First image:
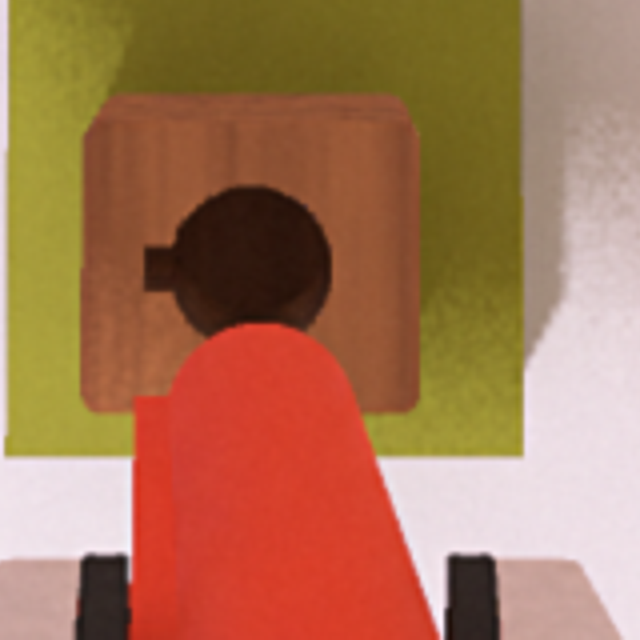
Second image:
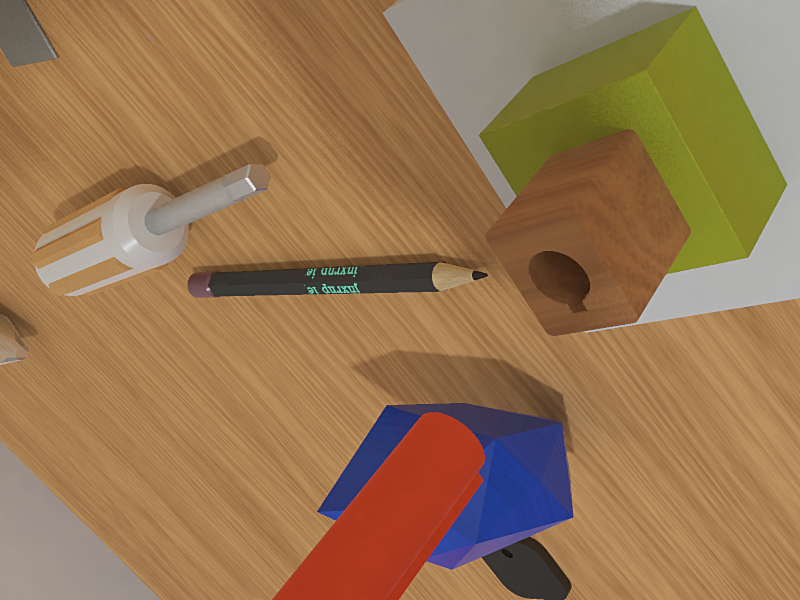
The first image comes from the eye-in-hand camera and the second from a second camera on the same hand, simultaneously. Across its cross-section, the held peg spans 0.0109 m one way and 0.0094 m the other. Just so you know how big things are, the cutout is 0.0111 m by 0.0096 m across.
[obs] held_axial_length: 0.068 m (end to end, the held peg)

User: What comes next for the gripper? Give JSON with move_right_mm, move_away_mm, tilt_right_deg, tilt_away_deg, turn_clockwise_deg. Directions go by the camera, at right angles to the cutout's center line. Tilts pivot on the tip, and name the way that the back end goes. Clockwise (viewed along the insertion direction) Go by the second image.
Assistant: {"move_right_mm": -0.9, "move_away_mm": 3.0, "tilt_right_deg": 2, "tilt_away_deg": 1, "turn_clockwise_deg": 0}
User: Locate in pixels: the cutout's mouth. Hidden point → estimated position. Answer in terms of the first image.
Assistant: (250, 268)
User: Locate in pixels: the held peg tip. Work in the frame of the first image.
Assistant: (260, 420)
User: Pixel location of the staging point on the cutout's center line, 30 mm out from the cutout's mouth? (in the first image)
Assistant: (244, 343)
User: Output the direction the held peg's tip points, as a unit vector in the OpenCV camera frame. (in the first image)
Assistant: [-0.04, 0.09, 1.00]
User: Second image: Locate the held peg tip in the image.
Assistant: (450, 442)
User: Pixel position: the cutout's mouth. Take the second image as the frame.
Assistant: (558, 278)
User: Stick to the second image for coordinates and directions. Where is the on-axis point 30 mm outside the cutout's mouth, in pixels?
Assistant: (455, 422)
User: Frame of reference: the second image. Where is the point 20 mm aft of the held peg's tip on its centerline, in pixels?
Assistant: (354, 566)
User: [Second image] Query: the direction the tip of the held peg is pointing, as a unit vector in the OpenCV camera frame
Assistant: [0.55, -0.58, 0.60]
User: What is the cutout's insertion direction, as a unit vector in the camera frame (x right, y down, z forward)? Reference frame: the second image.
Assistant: [0.53, -0.62, 0.59]
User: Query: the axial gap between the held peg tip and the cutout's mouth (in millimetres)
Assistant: 34.6 mm
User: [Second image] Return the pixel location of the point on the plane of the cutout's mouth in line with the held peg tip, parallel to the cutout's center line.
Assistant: (572, 270)
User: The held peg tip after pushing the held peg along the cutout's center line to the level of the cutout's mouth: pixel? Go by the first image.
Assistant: (265, 321)
